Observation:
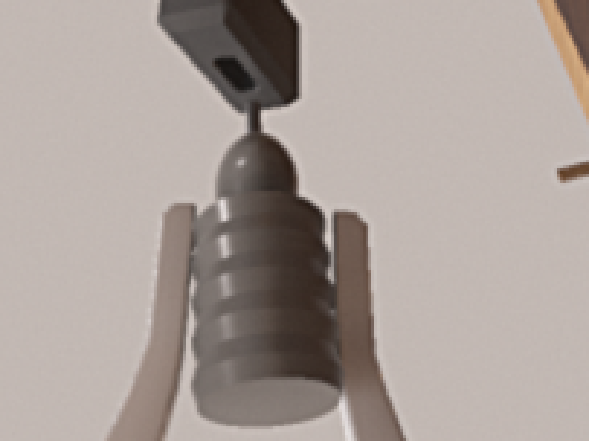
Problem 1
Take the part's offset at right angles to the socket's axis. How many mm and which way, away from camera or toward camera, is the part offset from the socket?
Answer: 8 mm away from the camera.

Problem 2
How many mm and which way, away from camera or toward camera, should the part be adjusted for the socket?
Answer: 8 mm toward the camera.

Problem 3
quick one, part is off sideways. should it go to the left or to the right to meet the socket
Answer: to the left

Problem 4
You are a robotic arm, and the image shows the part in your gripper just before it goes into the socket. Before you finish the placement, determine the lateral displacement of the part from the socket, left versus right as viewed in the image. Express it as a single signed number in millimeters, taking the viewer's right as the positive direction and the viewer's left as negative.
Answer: +3 mm

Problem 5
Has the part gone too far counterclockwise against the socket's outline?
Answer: No

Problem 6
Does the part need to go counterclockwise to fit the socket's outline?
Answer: Yes

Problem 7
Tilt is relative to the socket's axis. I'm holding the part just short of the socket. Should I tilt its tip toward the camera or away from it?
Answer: Toward the camera.

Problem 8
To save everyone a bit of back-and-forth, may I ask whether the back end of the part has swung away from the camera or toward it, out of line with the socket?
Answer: Toward

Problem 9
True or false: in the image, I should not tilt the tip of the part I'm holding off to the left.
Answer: True
